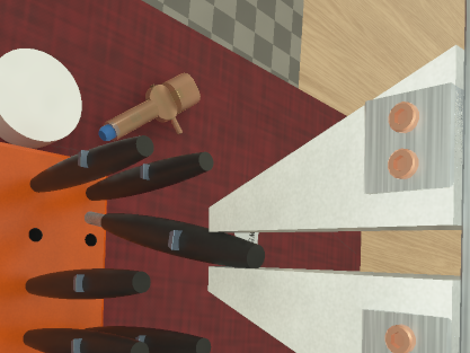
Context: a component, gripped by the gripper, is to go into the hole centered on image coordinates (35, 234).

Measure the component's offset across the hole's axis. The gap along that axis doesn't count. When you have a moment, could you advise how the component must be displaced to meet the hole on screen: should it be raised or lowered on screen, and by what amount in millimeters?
Lowered, 2.1 mm

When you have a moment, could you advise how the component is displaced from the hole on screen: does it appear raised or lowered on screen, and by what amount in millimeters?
Raised, 2.1 mm

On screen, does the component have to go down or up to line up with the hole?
Down

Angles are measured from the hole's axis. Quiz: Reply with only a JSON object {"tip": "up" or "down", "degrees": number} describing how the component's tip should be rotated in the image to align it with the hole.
{"tip": "down", "degrees": 12}

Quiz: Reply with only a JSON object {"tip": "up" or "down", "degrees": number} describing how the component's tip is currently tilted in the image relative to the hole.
{"tip": "up", "degrees": 12}

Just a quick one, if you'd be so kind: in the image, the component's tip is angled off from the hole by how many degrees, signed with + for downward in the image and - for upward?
-12°

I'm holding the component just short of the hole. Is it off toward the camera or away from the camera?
It's off away from the camera.

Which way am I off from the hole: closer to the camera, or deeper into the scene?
Deeper into the scene.

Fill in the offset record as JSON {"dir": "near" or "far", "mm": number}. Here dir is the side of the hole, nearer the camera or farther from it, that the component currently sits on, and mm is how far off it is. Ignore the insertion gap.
{"dir": "far", "mm": 10.1}

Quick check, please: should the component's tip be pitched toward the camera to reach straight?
Yes

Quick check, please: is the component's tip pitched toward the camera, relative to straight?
No
